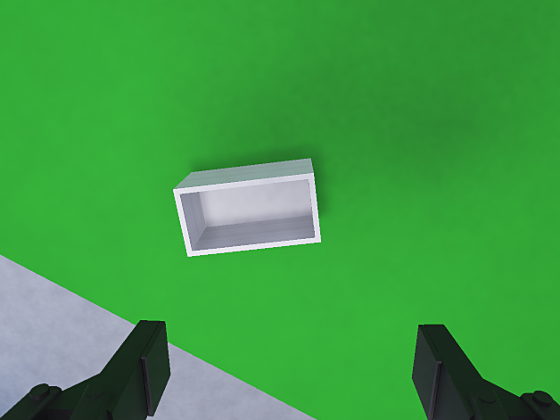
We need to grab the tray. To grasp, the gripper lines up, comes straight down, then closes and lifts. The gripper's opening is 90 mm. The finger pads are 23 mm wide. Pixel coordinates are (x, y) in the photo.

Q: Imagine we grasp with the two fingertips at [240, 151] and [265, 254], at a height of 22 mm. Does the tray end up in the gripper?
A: Yes
